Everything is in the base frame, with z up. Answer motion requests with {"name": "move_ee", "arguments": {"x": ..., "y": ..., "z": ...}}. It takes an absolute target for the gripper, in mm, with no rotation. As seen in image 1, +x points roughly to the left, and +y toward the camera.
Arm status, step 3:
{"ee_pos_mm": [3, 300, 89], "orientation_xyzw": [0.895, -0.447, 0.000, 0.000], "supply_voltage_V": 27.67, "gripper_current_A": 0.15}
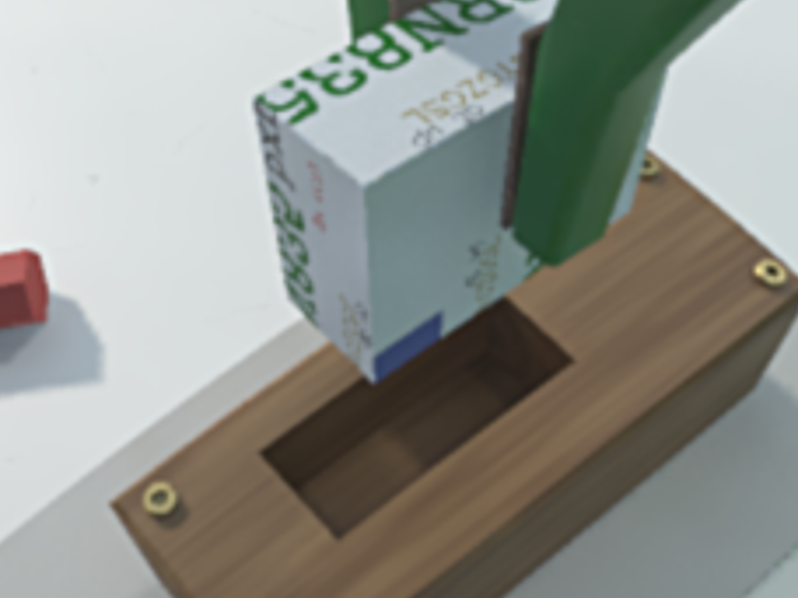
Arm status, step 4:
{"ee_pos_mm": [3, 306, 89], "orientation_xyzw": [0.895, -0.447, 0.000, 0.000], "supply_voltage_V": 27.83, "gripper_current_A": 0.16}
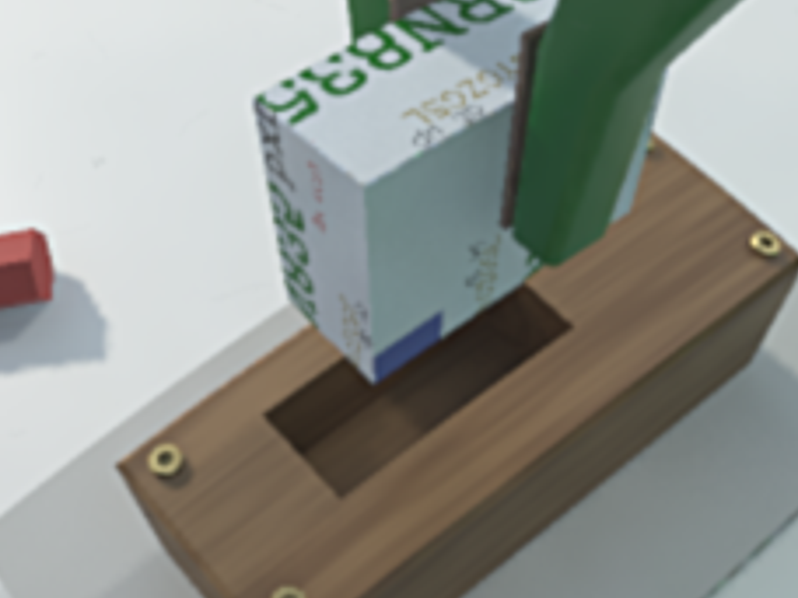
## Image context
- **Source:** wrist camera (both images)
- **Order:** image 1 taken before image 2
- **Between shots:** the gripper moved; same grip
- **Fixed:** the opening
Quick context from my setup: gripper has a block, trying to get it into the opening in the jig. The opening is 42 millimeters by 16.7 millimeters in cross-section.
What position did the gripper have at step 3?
[3, 300, 89]
